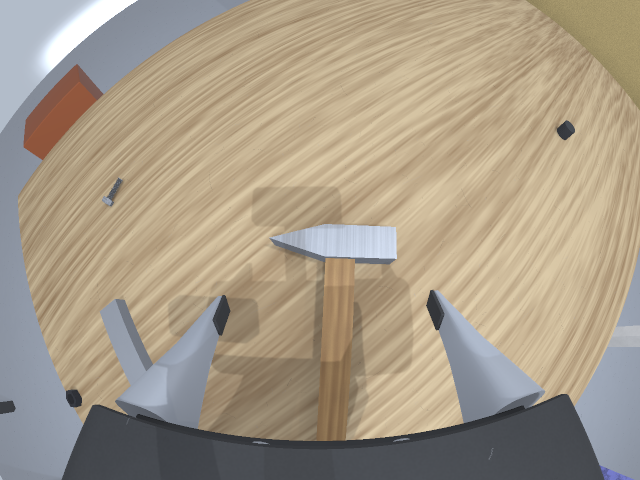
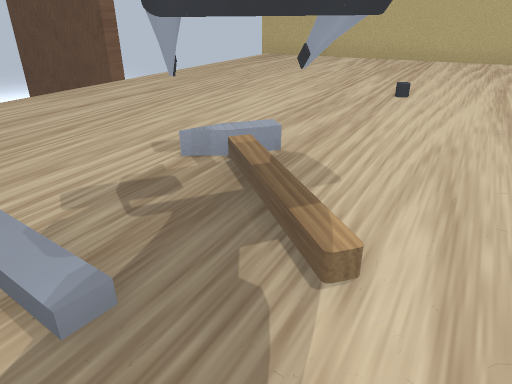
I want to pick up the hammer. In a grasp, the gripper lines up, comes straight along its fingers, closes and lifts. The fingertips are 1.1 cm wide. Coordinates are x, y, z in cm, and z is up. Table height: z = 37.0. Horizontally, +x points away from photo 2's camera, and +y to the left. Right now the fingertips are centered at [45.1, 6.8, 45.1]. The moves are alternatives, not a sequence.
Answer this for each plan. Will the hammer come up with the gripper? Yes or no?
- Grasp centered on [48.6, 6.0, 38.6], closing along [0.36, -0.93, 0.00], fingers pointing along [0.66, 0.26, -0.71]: Yes
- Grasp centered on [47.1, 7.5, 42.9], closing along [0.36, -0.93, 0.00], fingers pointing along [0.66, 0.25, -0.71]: No
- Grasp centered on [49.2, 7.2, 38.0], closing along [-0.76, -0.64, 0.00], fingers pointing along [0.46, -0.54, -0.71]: No
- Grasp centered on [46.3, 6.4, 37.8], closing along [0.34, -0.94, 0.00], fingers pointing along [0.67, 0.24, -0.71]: Yes
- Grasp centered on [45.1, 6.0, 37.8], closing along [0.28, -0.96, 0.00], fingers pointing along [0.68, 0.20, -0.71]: Yes
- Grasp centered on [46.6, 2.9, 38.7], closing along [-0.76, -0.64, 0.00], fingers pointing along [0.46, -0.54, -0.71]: No
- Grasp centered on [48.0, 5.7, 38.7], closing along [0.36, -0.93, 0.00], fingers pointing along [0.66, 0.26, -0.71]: Yes
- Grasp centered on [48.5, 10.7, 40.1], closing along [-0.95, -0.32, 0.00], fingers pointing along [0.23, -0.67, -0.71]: No
